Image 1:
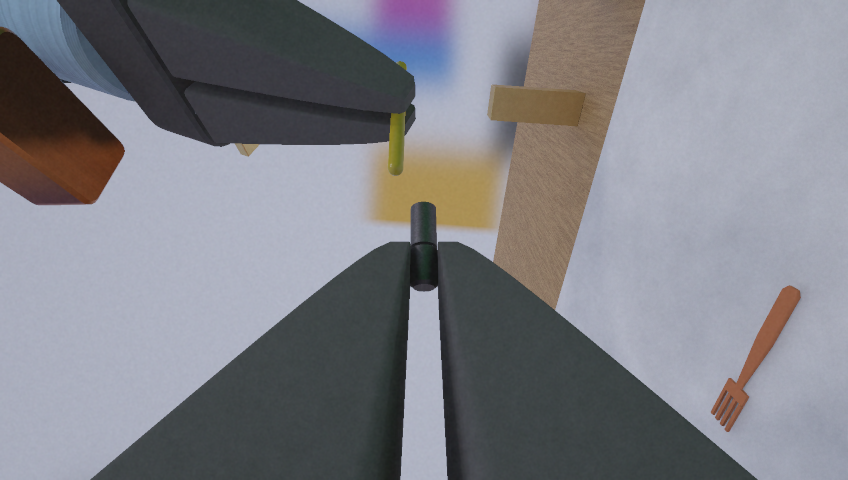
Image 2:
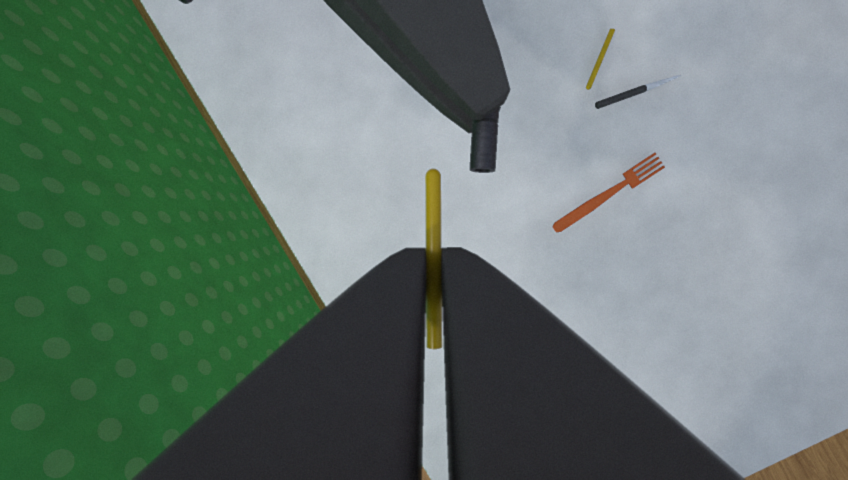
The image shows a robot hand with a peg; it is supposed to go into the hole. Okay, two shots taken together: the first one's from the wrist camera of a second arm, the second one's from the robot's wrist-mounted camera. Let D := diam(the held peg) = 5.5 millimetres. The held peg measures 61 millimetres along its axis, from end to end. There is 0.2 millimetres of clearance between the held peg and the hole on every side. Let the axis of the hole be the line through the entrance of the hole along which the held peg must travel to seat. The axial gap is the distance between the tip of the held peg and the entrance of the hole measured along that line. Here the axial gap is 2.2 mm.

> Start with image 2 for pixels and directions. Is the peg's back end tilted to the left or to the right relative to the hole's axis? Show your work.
Tip at [433, 168]
50 mm back along its center line: [434, 314]
If it were straight, that would be at [424, 314]
The difference has a component of 9.7 px to the right
At about 2.92 px/mm, that's 9.7 / 2.92 = 3.3 mm
Its back end leans asin(3.3 / 50) = 4° that way, so its tip points to the left
Final answer: Right

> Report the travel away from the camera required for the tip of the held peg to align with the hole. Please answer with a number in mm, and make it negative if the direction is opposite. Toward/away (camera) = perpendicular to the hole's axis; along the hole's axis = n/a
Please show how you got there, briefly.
Image 2: tip at [433, 168], hole at [482, 170]
Image 1: tip at [395, 173], hole at [423, 208]
Let g be the gap along the axis, d the offset away from image 2's camera, and s the offset to the right in image 2
s ≈ -17.4 mm
In image 2 it looks -0.1 mm out along the axis: 0.98 g + 0.2 d + 0.01 s = -0.1
In image 1 it looks -9.3 mm across the axis (right is positive): 1.0 d - 0.07 s = -9.3
Solving: g = 2.2 mm, d = -10.5 mm
Final answer: 10.5

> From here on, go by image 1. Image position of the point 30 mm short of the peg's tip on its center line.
[398, 115]

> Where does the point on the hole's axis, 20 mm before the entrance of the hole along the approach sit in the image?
[422, 167]

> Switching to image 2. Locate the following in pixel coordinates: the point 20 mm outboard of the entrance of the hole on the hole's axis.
[479, 224]

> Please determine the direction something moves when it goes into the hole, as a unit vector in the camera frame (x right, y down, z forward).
[0.06, -1.00, 0.00]

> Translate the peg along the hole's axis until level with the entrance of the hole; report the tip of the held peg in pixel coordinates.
[433, 162]

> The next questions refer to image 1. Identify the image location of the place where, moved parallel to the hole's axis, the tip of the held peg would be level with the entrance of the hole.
[395, 179]
